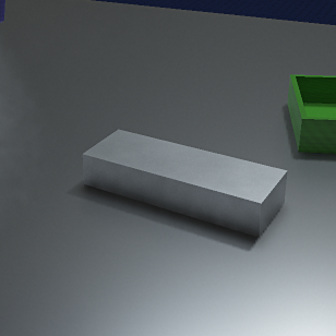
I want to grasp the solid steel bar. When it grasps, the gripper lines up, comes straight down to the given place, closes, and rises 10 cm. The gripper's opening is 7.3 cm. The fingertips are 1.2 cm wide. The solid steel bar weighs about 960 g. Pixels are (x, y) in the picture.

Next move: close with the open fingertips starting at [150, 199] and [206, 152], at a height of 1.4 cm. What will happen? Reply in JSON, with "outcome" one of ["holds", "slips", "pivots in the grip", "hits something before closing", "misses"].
{"outcome": "holds"}
